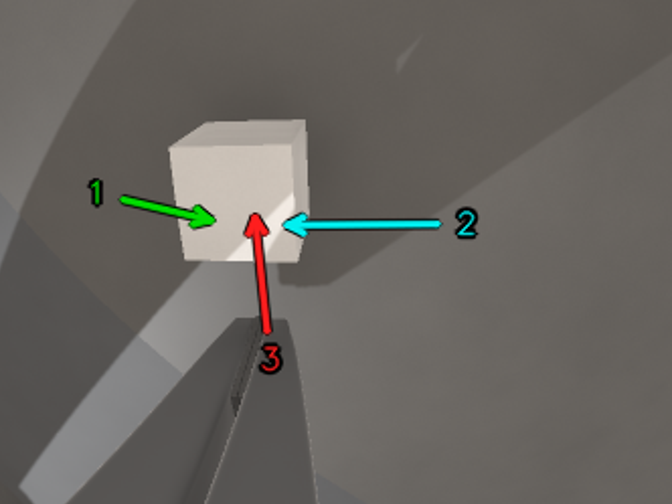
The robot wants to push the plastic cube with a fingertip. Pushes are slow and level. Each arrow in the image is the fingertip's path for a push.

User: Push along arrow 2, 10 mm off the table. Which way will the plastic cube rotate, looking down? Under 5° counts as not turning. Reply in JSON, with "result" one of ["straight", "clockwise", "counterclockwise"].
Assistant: {"result": "clockwise"}
